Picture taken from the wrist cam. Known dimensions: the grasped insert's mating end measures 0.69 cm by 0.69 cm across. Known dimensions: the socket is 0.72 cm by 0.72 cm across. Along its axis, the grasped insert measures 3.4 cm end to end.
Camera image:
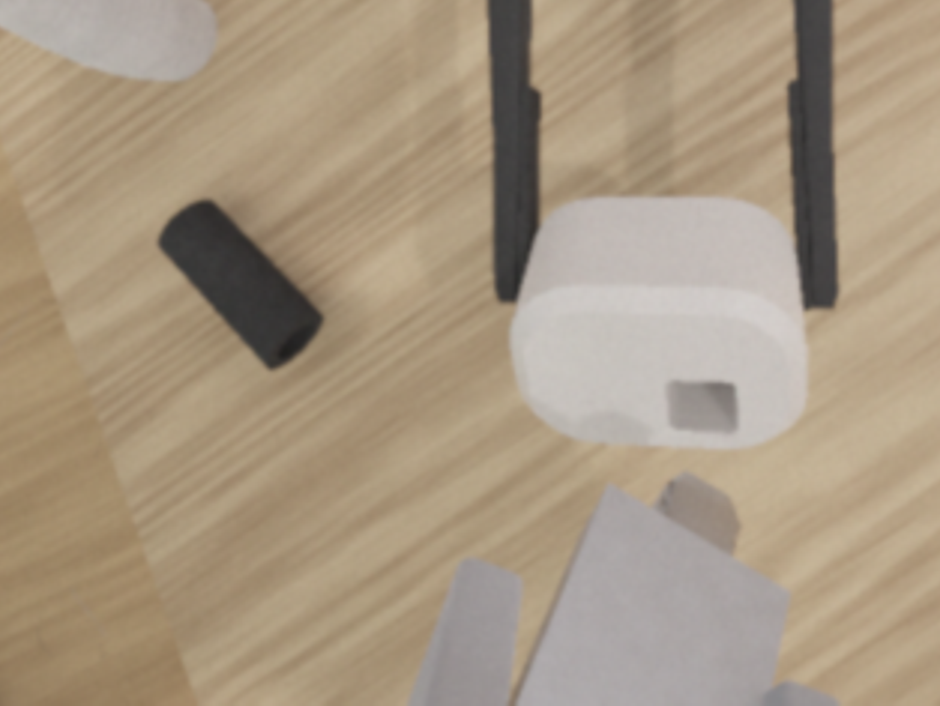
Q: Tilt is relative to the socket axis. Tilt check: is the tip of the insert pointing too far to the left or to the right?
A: right

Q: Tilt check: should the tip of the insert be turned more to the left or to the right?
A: left

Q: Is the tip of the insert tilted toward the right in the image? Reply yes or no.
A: yes

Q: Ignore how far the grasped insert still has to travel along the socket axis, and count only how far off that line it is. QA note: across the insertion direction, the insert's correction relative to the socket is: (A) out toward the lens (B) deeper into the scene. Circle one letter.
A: B

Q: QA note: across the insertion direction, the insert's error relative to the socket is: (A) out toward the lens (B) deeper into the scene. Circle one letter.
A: A

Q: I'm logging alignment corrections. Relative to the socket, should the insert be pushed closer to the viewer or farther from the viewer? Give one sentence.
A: It should be pushed farther from the viewer.

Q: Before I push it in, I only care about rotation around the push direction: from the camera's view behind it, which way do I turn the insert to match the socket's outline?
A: Counterclockwise

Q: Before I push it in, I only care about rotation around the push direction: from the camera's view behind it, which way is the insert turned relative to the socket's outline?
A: Clockwise

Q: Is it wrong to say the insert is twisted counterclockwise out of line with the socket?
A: Yes
